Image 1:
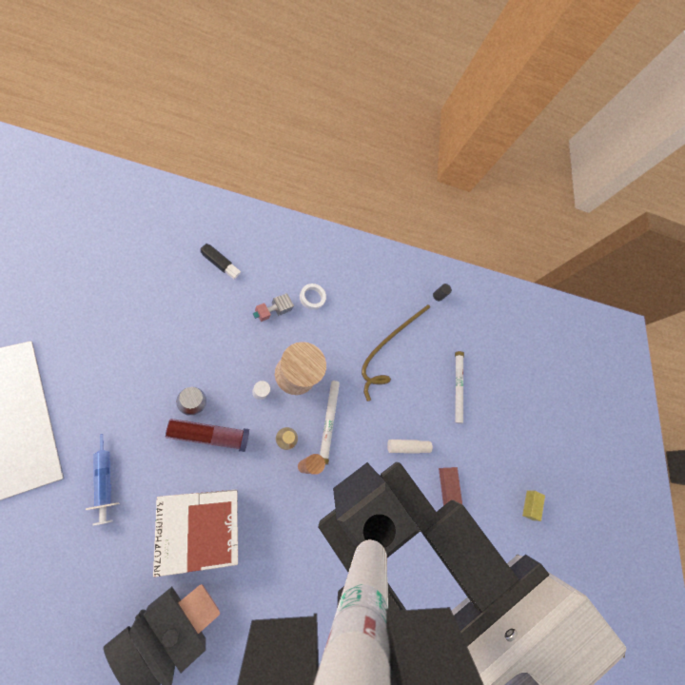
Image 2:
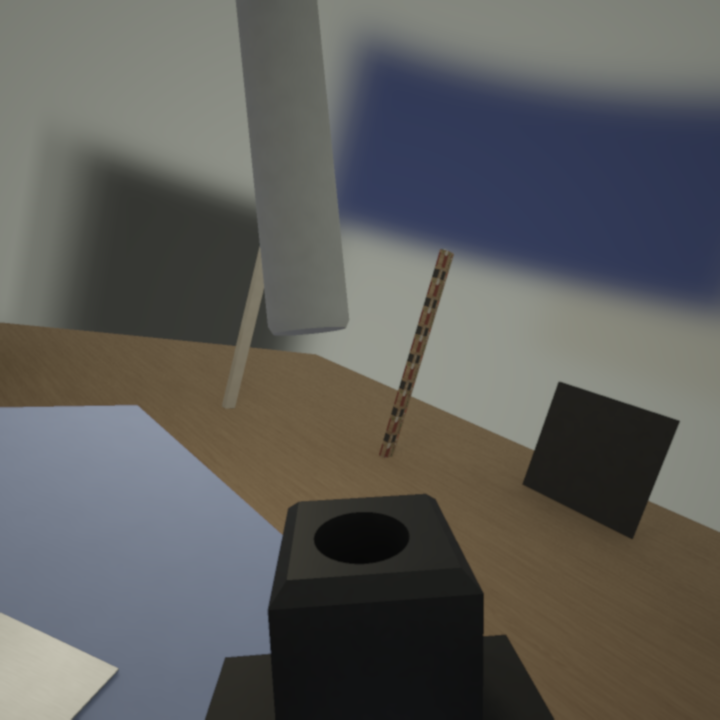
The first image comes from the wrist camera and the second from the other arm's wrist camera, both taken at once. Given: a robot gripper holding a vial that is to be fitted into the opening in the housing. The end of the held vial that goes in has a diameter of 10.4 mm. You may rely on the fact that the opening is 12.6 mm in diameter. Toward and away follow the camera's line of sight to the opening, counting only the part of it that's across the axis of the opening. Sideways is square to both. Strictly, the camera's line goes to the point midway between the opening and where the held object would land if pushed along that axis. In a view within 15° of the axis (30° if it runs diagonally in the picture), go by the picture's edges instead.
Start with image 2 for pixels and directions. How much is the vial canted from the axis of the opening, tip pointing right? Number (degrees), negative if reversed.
3

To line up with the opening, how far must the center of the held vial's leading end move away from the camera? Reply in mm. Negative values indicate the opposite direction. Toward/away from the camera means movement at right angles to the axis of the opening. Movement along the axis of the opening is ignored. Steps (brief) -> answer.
Image 2: tip at (309, 331), opening at (361, 535)
Image 1: tip at (370, 557), opening at (379, 531)
Let g be the gap along the axis, d the offset away from image 2's camera, and s the offset to the right in image 2
s ≈ -5.5 mm
In image 2 it looks 24.5 mm out along the axis: 0.86 g + 0.5 d + 0.03 s = 24.5
In image 1 it looks 5.5 mm out along the axis: 0.28 g - 0.95 d - 0.17 s = 5.5
Solving: g = 26.9 mm, d = 3.1 mm
=> -3.1

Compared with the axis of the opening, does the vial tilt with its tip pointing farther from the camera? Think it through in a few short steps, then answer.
If it were straight, the vial would be seen about 85° from end-on
It's seen about 95° from end-on
Its back end leans 95 - 85 = 10° farther from the camera, so its tip points closer to the camera
=> No

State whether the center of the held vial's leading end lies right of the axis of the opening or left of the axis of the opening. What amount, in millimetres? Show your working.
Tip at (309, 331), opening at (361, 535)
Gap along the axis ≈ 26.8 mm
Pushed straight in, it lands at (319, 525)
Its miss has a component of 41.4 px left
Scale that way ≈ 7.46 px/mm
Offset = 41.4 / 7.46 = 5.5 mm
=> Left, 5.5 mm

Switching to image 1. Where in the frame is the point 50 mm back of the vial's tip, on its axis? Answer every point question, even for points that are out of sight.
(362, 613)

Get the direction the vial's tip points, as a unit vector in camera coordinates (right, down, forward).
[0.10, 0.26, 0.96]

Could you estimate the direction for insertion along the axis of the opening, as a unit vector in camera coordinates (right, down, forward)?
[-0.04, 0.17, 0.98]

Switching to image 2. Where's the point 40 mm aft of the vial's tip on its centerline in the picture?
(279, 22)

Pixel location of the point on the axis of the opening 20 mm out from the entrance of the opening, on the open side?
(356, 386)

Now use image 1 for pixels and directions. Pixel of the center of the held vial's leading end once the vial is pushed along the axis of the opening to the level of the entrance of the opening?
(363, 533)

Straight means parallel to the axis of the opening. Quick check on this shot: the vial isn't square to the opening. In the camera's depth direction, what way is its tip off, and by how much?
Away from the camera, 8°

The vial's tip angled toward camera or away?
away

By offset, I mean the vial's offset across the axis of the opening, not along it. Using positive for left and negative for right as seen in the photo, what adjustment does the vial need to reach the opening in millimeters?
-6.1 mm
